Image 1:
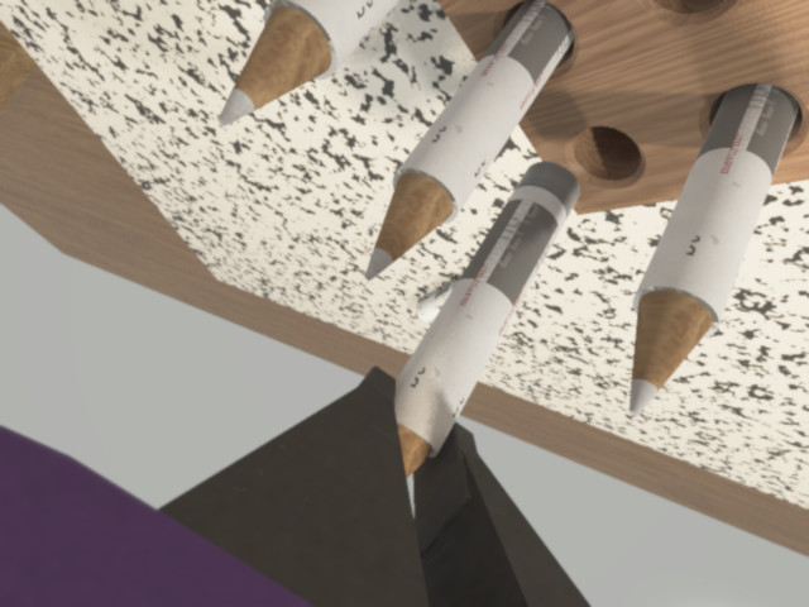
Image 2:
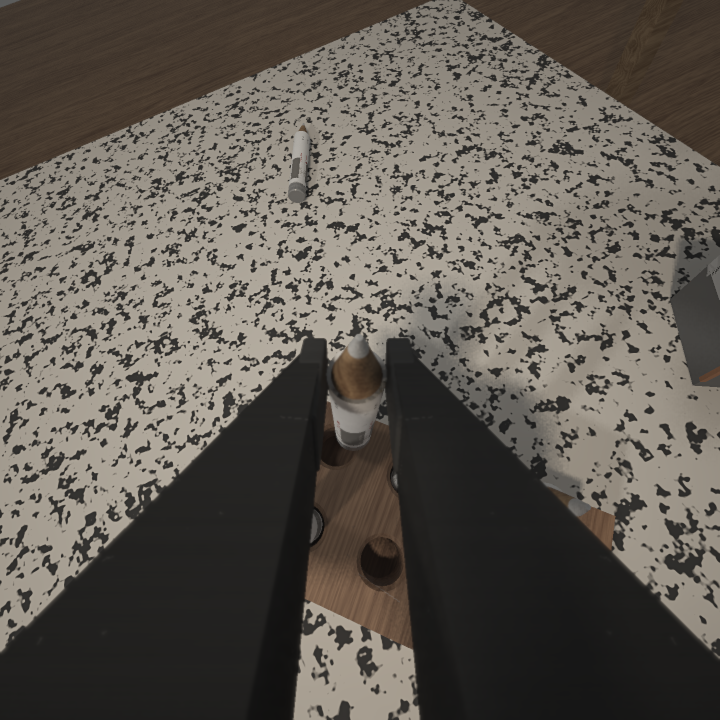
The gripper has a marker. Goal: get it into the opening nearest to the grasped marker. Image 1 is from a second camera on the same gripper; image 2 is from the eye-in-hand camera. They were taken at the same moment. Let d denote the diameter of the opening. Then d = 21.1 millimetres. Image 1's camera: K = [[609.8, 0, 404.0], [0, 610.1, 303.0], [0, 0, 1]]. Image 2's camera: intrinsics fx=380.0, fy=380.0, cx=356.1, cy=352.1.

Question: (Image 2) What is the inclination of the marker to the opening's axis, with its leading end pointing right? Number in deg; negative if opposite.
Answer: 0

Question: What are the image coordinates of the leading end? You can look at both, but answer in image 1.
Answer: (553, 181)

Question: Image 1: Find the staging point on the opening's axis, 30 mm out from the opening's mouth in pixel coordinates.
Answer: (565, 228)

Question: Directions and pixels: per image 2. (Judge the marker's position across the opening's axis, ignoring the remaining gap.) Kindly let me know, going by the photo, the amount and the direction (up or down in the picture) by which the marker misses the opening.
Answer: Up, 3.4 mm

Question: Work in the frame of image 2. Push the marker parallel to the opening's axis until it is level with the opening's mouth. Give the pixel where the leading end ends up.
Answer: (353, 439)

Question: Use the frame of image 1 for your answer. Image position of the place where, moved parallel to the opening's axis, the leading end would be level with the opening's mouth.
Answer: (574, 145)

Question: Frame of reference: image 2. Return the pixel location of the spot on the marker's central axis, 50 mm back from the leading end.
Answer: (354, 408)

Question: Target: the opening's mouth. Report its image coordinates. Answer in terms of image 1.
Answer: (604, 158)

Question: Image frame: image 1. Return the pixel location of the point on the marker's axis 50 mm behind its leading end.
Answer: (477, 310)

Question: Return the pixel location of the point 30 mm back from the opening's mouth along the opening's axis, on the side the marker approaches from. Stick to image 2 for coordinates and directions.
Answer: (334, 435)

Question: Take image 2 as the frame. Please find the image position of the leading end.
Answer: (353, 433)

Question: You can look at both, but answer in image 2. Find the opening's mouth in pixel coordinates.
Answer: (336, 445)

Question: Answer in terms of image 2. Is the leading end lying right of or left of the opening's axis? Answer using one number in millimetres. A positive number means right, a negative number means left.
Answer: 9.0

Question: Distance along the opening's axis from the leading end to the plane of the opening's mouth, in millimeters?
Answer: 16.6 mm
